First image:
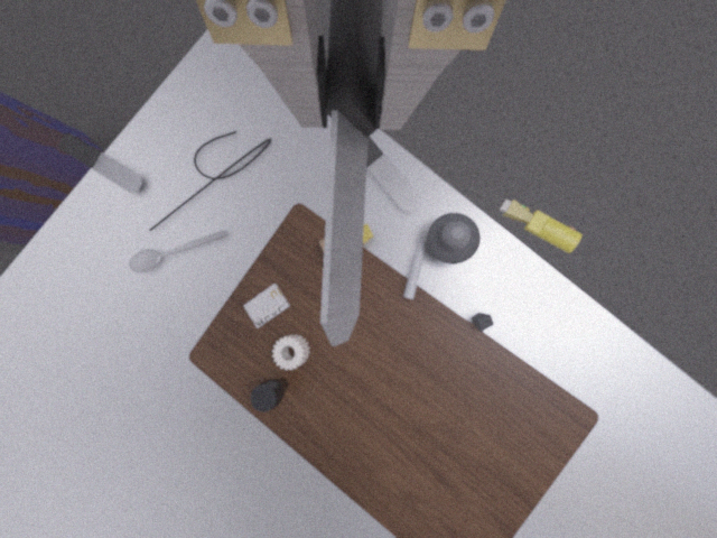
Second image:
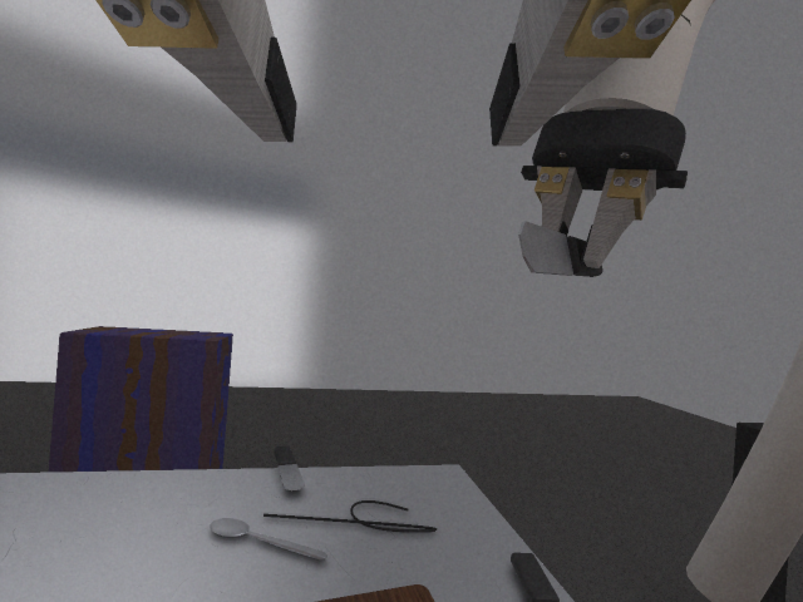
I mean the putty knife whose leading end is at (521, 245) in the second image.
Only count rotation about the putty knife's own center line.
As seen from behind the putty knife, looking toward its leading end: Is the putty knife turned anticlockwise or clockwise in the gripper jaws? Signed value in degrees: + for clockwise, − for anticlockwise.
23
